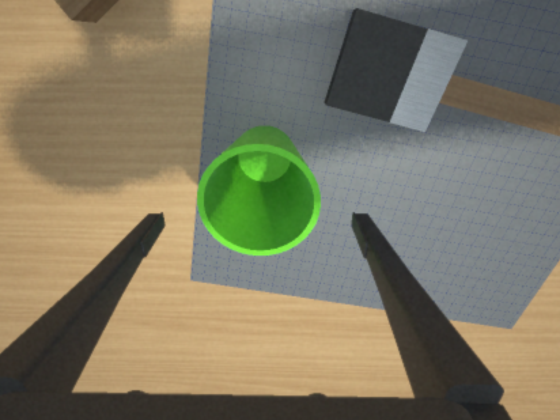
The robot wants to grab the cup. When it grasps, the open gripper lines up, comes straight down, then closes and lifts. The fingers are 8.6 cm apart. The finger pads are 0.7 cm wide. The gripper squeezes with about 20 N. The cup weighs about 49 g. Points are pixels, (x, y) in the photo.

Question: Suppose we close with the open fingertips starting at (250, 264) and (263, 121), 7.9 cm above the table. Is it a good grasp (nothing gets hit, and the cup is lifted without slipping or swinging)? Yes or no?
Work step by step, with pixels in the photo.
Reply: Way in: clear.
The fingers overlap it by 0.4 cm from their tips.
Width at the pads: 6.5 cm
Once gripped, the pads press on it head-on.
Weight: about 49 g
Center of mass: (262, 175), 0.5 cm horizontally from the middle of where it's gripped
The pads can hold that.
Answer: Yes
